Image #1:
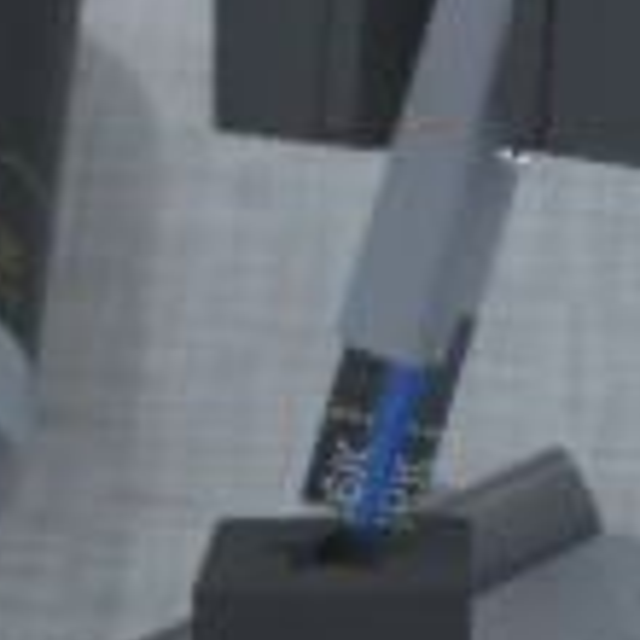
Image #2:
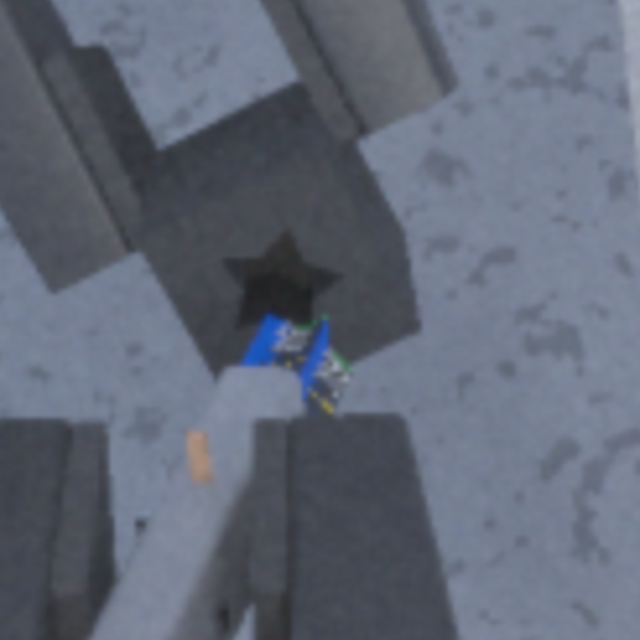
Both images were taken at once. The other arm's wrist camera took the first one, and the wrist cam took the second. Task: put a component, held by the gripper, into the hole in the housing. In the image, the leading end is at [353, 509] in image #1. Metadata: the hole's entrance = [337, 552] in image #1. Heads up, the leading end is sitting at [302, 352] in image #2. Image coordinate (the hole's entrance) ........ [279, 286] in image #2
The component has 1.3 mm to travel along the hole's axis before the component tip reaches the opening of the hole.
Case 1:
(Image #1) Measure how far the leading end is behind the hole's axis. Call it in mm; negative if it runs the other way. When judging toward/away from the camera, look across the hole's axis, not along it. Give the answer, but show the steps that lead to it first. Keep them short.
Image #1: leading end at [353, 509], hole at [337, 552]
Image #2: leading end at [302, 352], hole at [279, 286]
Let g be the gap along the axis, d the offset away from image #1's camera, and s the offset to the right in image #1
s ≈ 1.0 mm
In image #1 it looks 2.6 mm out along the axis: 0.96 g + 0.27 d = 2.6
In image #2 it looks 5.1 mm out along the axis: 0.35 g + 0.8 d + 0.48 s = 5.1
Solving: g = 1.2 mm, d = 5.2 mm
Answer: 5.2

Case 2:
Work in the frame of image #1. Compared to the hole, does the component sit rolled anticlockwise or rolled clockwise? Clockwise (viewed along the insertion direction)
clockwise

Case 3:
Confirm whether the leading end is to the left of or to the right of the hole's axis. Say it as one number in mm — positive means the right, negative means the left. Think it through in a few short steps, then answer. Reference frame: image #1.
Leading end at [353, 509], hole at [337, 552]
Gap along the axis ≈ 1.3 mm
Pushed straight in, it lands at [353, 529]
Its miss has a component of 16.3 px to the right
Scale that way ≈ 16.19 px/mm
Offset = 16.3 / 16.19 = 1.0 mm
Answer: 1.0

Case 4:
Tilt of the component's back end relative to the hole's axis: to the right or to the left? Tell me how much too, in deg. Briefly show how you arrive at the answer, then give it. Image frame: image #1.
Leading end at [353, 509]
30 mm back along its center line: [488, 52]
If it were straight, that would be at [346, 32]
The difference has a component of 141.8 px to the right
At about 16.24 px/mm, that's 141.8 / 16.24 = 8.7 mm
Its back end leans asin(8.7 / 30) = 17° that way, so its leading end points to the left
Answer: right, 17 degrees

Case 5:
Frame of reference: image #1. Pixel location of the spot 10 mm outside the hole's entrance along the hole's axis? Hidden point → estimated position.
[335, 390]

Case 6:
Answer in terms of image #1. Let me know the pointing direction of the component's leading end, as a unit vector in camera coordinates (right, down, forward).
[-0.28, 0.95, 0.10]

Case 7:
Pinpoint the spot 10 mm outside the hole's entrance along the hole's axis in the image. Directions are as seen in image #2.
[279, 335]

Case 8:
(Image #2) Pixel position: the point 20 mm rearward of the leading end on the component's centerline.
[232, 496]

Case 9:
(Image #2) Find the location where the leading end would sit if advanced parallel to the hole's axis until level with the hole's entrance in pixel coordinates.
[302, 346]

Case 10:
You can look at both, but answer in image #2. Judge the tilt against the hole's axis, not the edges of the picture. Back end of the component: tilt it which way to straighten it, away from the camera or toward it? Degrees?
Toward the camera, 8°

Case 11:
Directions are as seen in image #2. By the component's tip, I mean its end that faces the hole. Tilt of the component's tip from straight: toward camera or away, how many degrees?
Toward, 8°
